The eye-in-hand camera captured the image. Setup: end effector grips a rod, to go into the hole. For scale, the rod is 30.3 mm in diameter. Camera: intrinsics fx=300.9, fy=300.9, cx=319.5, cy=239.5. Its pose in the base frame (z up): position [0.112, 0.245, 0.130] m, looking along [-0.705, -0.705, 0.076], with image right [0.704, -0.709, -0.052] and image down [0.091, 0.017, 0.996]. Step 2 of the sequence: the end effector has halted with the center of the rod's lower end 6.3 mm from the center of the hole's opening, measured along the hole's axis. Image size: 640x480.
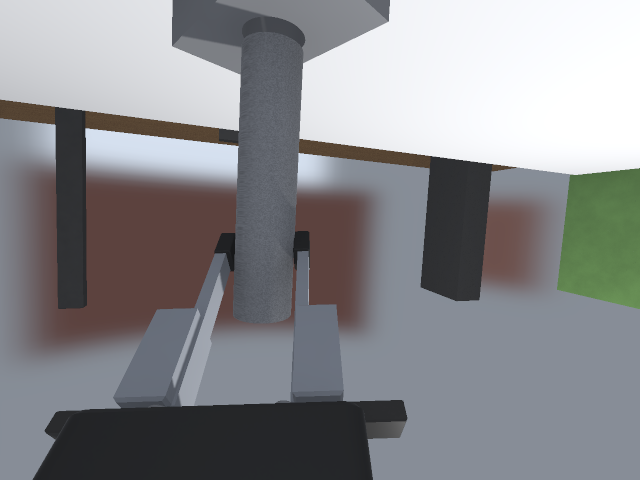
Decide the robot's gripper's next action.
It's lined up and straight, so push it straight in.
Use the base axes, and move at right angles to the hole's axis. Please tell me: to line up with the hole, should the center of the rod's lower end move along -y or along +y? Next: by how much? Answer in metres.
0.0001 m -y
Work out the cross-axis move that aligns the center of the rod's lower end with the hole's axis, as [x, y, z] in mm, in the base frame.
[0.2, -0.1, 0.0]
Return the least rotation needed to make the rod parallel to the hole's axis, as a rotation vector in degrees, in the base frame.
[0, 0, 0]
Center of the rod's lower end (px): (273, 50)
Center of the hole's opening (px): (274, 37)
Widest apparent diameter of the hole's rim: 64 px
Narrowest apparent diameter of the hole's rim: 36 px
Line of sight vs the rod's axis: 63°
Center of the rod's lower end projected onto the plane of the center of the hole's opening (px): (273, 37)
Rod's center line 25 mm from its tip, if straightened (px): (271, 102)
